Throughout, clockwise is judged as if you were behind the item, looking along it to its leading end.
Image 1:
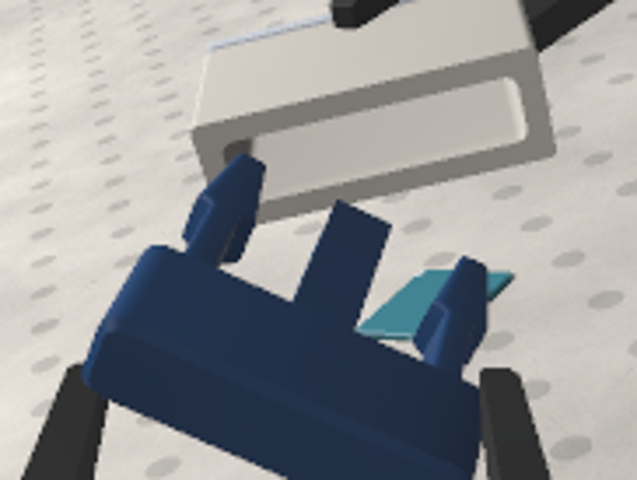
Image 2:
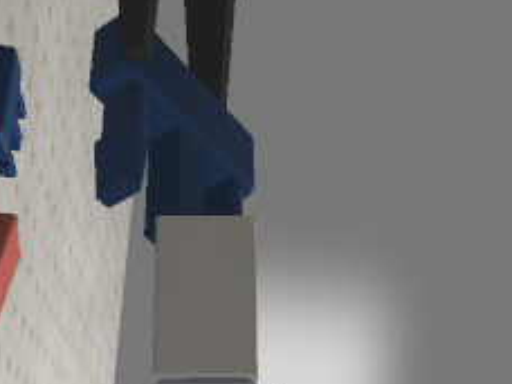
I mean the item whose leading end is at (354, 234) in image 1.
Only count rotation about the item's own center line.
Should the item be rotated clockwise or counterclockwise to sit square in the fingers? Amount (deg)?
counterclockwise, 21°
